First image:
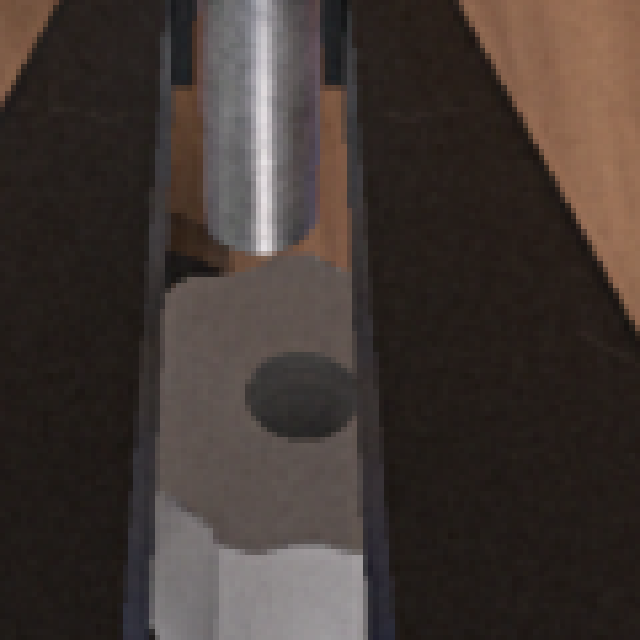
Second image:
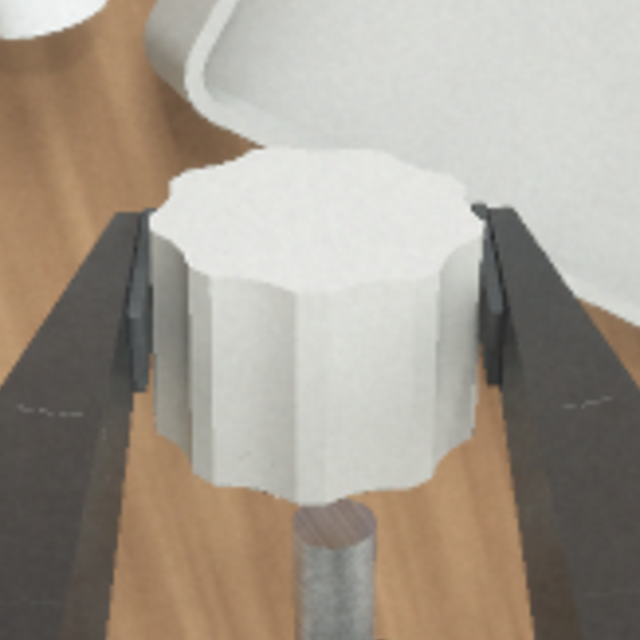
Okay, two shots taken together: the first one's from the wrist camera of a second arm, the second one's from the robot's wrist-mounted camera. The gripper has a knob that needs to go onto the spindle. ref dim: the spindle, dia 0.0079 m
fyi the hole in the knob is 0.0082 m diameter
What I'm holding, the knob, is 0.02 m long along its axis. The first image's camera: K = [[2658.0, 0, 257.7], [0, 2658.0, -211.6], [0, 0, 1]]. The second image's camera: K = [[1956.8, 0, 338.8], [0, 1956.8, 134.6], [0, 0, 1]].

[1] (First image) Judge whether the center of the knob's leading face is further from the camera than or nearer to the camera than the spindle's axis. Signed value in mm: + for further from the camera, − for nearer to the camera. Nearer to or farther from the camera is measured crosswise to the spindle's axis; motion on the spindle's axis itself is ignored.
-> -3
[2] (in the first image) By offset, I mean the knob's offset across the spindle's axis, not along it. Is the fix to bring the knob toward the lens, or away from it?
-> Away from the lens, 3 mm.
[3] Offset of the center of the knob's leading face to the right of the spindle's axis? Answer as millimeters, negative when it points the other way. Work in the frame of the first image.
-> 3
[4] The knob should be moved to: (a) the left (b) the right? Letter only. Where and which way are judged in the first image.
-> a
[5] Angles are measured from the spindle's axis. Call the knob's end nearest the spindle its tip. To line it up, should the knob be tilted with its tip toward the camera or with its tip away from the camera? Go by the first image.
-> Tilt it 2° with its tip away from the camera.
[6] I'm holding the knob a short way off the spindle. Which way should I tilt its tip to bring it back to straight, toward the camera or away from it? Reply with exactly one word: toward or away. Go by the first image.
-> away
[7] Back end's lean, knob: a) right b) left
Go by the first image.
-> b
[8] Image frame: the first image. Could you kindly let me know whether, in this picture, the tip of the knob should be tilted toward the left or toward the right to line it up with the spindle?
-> The tip should be tilted toward the left.
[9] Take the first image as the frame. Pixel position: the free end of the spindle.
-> (261, 213)
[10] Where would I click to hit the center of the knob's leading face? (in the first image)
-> (302, 395)
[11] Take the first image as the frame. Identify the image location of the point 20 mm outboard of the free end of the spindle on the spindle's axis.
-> (263, 416)
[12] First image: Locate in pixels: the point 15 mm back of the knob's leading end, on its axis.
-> (295, 531)
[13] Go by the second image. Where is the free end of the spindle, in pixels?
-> (333, 522)
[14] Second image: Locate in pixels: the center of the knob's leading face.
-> (314, 415)
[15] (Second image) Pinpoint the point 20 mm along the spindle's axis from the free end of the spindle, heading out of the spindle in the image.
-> (332, 339)
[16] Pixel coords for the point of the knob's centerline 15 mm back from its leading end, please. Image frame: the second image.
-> (316, 263)
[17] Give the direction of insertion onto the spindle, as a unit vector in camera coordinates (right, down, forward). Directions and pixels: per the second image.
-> [0.01, 0.90, 0.44]
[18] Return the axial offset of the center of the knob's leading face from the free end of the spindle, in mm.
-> 15 mm
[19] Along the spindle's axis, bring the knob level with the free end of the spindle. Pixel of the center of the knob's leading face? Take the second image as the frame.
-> (316, 548)
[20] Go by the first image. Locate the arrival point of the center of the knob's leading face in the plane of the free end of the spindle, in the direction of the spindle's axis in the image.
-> (302, 244)
